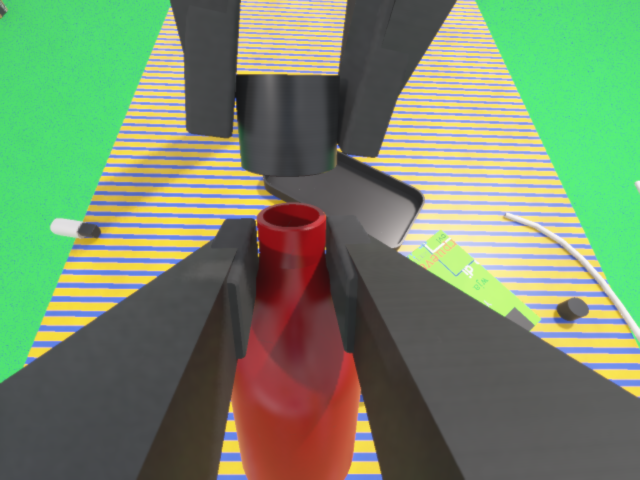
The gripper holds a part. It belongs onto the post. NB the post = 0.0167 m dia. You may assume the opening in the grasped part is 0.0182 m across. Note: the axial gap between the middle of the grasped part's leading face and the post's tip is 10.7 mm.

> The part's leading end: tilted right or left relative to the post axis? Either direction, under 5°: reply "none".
none

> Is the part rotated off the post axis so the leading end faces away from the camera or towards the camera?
Towards

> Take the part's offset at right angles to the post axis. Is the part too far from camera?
Yes

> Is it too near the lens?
No

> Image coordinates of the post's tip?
[291, 214]

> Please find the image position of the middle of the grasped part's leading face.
[289, 164]

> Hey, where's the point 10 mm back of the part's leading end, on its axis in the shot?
[288, 120]

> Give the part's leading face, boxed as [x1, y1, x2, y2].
[241, 155, 336, 177]

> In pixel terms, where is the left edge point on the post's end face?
[256, 215]

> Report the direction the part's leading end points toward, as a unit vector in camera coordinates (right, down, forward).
[-0.01, 0.90, 0.44]

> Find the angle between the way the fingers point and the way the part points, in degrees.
16

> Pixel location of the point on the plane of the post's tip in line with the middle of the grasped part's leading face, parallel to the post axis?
[290, 206]
